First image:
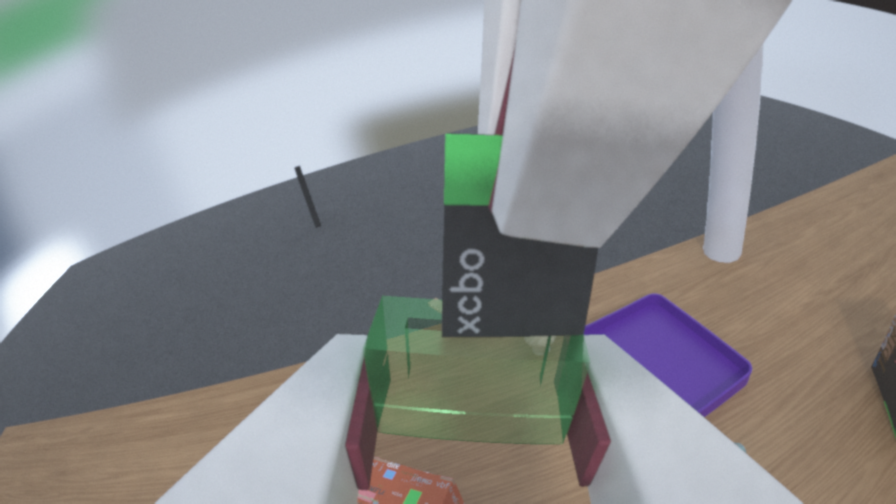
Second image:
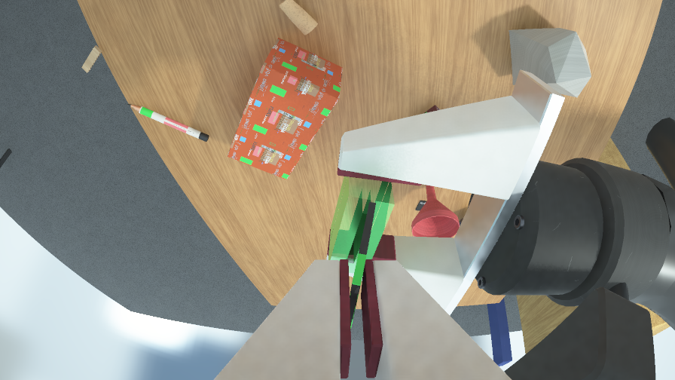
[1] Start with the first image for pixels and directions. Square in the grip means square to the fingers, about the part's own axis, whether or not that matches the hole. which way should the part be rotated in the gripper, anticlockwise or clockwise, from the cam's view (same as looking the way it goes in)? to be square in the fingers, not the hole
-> anticlockwise

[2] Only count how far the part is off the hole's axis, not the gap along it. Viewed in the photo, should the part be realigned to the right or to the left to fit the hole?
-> Left

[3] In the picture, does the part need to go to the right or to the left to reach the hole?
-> It needs to go to the left.

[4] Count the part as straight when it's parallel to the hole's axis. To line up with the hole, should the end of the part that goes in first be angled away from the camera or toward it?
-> away

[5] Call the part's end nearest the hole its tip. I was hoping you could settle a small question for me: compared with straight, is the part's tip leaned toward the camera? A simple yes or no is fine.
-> Yes

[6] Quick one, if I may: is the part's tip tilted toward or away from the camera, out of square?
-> Toward

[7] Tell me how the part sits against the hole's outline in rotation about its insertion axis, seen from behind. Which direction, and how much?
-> Counterclockwise, 7.0 degrees

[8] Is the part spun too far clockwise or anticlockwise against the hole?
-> anticlockwise

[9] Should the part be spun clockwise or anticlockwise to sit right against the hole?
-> clockwise

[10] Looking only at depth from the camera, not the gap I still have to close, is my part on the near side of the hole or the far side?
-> It's on the near side.

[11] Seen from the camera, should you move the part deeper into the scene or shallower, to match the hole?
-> Deeper
